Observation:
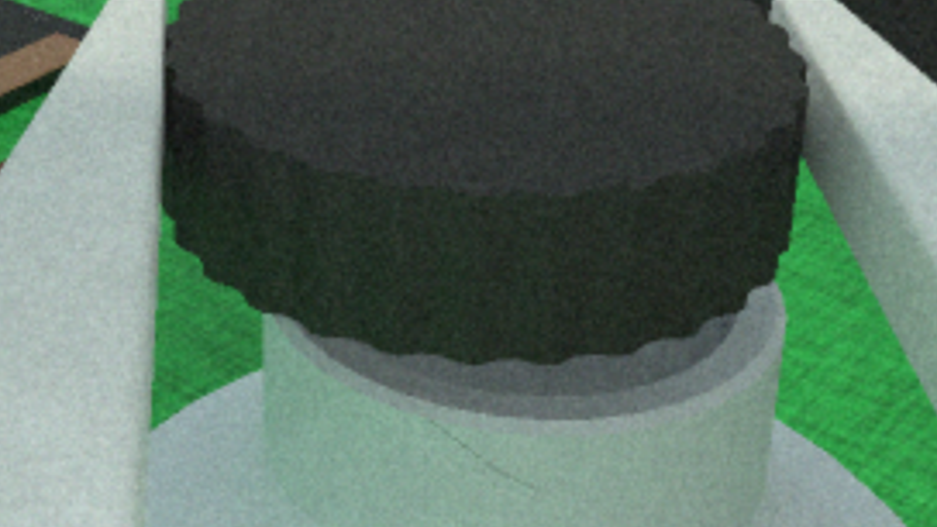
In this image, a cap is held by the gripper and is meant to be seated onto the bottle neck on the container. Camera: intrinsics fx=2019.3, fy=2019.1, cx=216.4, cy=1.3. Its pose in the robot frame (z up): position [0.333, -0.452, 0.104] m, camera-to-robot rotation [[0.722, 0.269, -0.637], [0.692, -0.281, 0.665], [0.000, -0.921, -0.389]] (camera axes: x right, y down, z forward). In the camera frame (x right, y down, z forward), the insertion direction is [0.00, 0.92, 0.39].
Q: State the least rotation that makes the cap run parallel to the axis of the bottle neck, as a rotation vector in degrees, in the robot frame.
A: [0, 0, 0]
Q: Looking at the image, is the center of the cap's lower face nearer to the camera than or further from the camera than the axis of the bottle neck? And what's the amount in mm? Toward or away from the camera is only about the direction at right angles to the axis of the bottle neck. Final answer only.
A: 2.6 mm nearer
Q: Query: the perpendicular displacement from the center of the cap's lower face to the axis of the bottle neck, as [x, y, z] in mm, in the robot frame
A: [2.1, 4.6, 0.0]
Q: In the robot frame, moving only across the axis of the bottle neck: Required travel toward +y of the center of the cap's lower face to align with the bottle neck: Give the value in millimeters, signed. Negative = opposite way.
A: 4.6
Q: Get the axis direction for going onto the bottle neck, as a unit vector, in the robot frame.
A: [0.00, 0.00, -1.00]
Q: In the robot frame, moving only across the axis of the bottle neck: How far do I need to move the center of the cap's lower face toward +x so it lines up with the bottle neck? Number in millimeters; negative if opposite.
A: 2.1
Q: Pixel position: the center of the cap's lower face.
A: (471, 194)
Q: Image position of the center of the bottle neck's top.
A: (521, 276)
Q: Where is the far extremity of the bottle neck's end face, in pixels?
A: (526, 164)
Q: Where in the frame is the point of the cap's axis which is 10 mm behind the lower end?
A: (477, 78)
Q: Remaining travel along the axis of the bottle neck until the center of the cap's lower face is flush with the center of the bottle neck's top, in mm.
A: 8.5 mm
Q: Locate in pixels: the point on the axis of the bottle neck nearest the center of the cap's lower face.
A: (528, 183)
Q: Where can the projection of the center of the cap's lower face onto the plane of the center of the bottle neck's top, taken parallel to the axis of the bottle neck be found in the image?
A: (465, 288)
